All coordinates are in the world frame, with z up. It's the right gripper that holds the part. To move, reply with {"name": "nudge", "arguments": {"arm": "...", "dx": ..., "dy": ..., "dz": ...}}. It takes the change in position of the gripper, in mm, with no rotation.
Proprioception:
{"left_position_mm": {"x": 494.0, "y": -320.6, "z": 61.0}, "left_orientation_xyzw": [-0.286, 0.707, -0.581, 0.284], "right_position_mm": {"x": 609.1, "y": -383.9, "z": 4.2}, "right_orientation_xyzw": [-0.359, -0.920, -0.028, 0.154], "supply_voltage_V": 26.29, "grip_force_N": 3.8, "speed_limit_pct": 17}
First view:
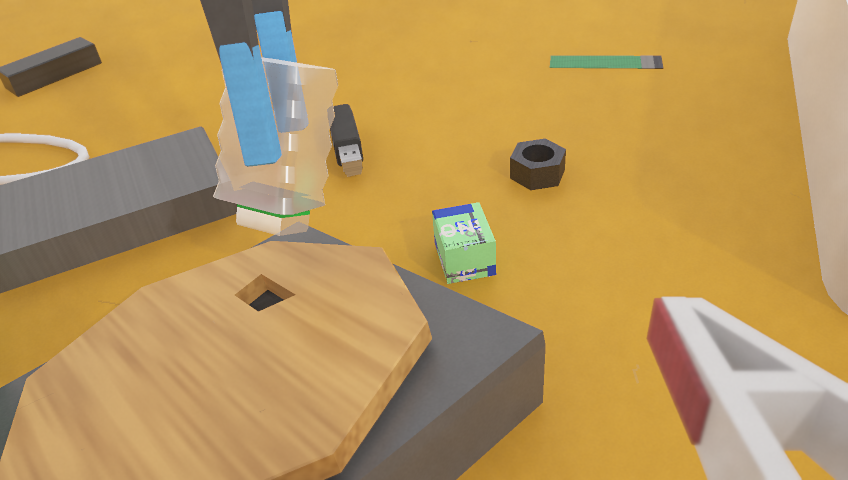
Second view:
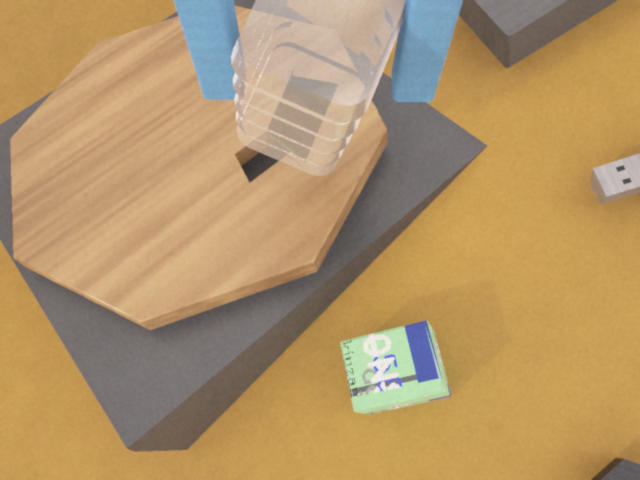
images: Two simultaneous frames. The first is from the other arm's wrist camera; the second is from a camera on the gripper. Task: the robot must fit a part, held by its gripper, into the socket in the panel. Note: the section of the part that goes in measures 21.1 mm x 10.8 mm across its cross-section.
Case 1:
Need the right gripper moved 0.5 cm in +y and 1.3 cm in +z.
{"name": "nudge", "arguments": {"arm": "right", "dx": 0.0, "dy": 5.0, "dz": 13.0}}
